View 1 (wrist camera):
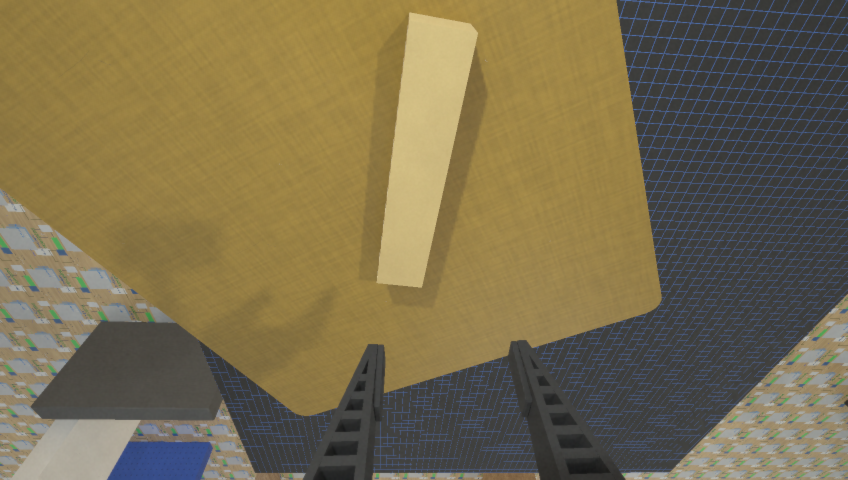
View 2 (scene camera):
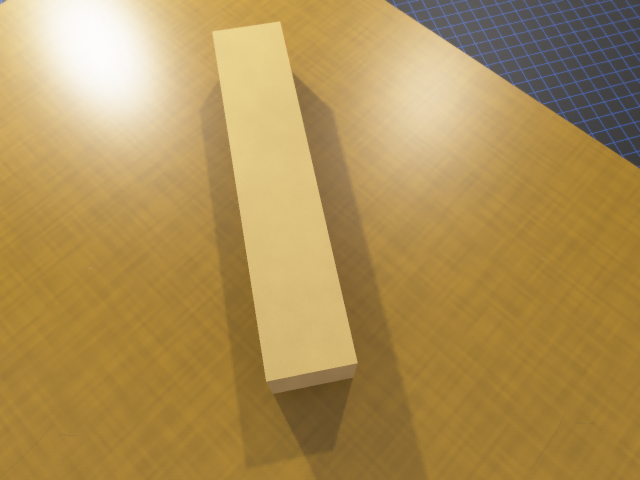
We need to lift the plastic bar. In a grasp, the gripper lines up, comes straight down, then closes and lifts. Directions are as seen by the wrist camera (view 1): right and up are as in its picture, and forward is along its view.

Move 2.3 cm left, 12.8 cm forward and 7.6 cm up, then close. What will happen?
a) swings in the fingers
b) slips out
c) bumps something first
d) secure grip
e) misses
c

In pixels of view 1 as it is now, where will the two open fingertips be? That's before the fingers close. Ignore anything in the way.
(370, 185) and (433, 184)

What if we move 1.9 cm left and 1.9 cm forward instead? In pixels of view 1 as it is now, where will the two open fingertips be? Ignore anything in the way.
(340, 338) and (449, 335)

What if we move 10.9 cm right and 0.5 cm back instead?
(710, 356) and (837, 353)

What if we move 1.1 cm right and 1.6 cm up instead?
(415, 305) and (539, 302)

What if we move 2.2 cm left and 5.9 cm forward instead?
(353, 317) and (439, 315)
